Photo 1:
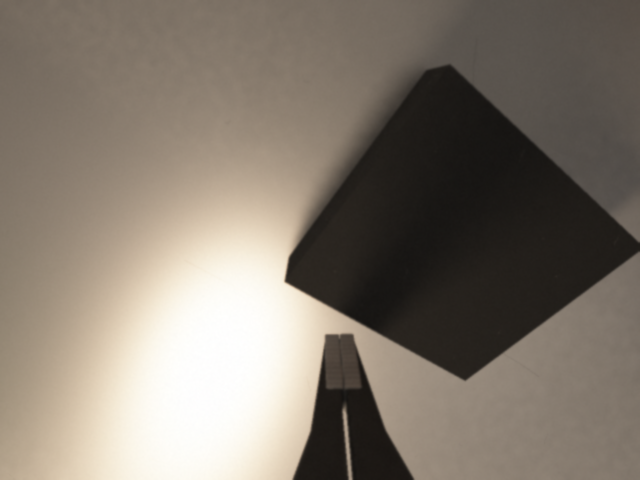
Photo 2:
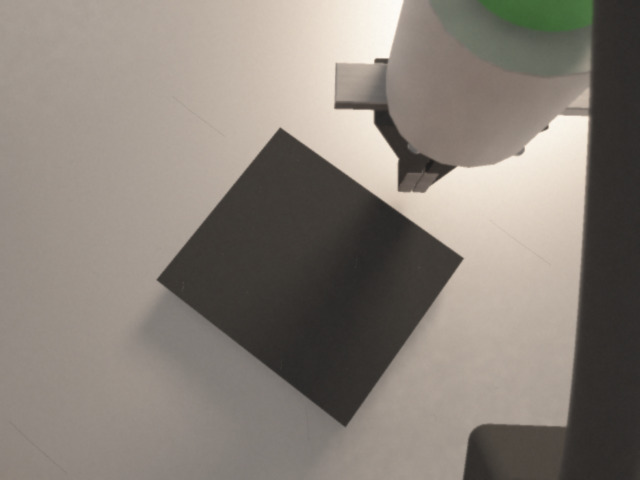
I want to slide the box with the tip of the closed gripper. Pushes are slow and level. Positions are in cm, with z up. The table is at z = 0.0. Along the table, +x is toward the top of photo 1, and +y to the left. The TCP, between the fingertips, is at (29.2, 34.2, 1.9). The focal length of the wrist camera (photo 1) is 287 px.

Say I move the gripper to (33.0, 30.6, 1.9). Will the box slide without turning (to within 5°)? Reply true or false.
true

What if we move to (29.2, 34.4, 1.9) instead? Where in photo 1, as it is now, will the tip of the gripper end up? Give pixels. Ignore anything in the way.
(335, 345)

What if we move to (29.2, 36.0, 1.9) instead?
(305, 345)

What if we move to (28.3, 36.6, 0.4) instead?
(297, 337)

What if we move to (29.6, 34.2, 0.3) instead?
(337, 319)

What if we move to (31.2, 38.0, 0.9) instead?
(267, 304)
